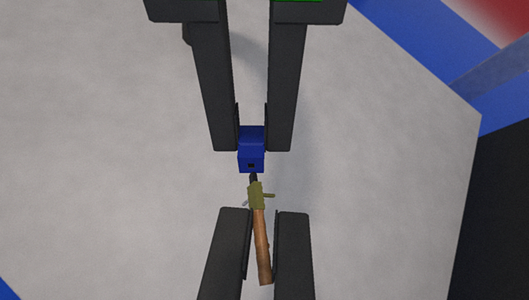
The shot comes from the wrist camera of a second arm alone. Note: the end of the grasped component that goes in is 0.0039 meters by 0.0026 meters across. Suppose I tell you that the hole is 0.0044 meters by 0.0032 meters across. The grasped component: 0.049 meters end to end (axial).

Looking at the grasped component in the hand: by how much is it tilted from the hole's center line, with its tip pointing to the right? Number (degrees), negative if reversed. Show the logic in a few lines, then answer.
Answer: Tip at [252, 172]
30 mm back along its center line: [260, 233]
If it were straight, that would be at [250, 233]
The difference has a component of 9.9 px to the right
At about 2.3 px/mm, that's 9.9 / 2.3 = 4.3 mm
Its rear end leans asin(4.3 / 30) = 8° that way, so its tip points to the left
So: -8

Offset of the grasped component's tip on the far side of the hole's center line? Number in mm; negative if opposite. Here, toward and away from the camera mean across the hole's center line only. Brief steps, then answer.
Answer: Tip at [252, 172], hole at [251, 165]
Gap along the axis ≈ 4.9 mm
Pushed straight in, it lands at [252, 164]
Its miss has a component of 1.1 px nearer to the camera
Scale that way ≈ 1.03 px/mm
Offset = 1.1 / 1.03 = 1.1 mm
So: -1.1

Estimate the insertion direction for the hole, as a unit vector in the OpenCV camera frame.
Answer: [0.00, -0.80, 0.60]

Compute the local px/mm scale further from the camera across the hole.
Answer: 1.0

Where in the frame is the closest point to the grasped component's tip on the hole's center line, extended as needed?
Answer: [250, 173]
